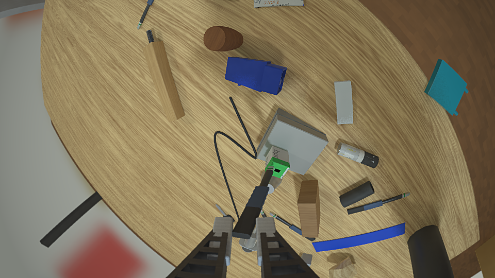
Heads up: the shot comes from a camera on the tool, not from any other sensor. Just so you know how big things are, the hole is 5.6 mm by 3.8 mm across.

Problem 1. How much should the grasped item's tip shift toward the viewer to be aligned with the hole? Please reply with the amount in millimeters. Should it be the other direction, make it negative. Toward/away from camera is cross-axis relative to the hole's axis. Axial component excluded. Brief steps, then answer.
Tip at (271, 166), hole at (277, 170)
Gap along the axis ≈ 1.8 mm
Pushed straight in, it lands at (271, 165)
Its miss has a component of 5.4 px toward the viewer
Scale that way ≈ 0.78 px/mm
Offset = 5.4 / 0.78 = 6.9 mm
=> -6.9

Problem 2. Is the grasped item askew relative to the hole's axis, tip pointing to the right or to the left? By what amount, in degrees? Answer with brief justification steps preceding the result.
Tip at (271, 166)
50 mm back along its center line: (260, 193)
If it were straight, that would be at (270, 210)
The difference has a component of 10.1 px to the left
At about 1.38 px/mm, that's 10.1 / 1.38 = 7.3 mm
Its tail end leans asin(7.3 / 50) = 8° that way, so its tip points to the right
=> 8° right

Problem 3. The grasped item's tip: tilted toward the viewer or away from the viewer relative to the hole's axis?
away

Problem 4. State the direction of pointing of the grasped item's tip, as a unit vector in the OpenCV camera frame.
[0.28, -0.24, 0.93]

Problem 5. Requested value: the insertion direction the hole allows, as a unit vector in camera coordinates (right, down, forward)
[0.11, -0.54, 0.83]

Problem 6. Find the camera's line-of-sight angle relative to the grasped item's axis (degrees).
24

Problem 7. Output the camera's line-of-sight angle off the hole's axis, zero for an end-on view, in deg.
43

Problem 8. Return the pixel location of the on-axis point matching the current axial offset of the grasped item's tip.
(277, 171)
